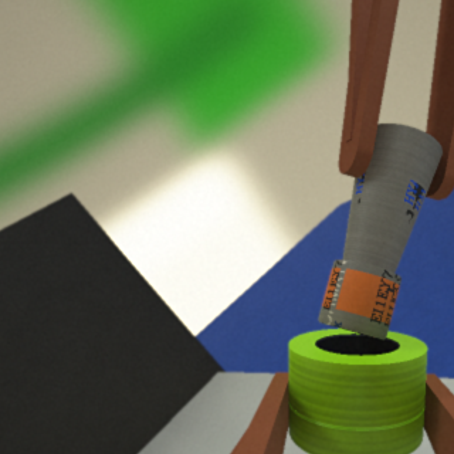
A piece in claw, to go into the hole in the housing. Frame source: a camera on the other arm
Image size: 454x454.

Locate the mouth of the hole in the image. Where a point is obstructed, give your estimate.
(357, 343)

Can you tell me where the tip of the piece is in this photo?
(351, 331)

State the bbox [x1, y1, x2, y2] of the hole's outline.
[317, 334, 397, 355]

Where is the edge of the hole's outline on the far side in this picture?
(357, 334)

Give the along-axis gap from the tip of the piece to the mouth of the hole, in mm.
3.0

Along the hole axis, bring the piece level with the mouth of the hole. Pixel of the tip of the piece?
(351, 342)

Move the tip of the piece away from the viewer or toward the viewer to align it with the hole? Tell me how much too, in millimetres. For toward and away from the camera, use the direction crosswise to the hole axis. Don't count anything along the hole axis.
1.0 mm toward

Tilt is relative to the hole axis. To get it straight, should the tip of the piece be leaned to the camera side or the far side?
Lean it 14° to the far side.

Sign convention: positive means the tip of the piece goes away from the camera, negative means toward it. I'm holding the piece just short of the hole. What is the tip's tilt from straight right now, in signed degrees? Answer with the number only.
-14

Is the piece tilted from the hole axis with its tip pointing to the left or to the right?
Left

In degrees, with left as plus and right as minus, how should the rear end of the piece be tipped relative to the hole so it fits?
+14°
